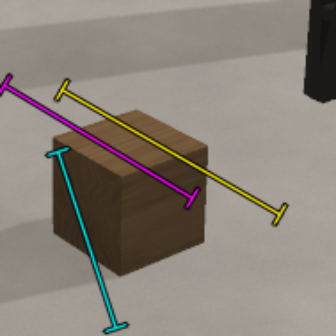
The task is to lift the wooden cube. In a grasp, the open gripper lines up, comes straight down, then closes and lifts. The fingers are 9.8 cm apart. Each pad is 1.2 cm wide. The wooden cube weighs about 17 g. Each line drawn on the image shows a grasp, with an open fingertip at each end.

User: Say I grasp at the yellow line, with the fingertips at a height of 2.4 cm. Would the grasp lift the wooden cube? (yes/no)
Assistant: yes
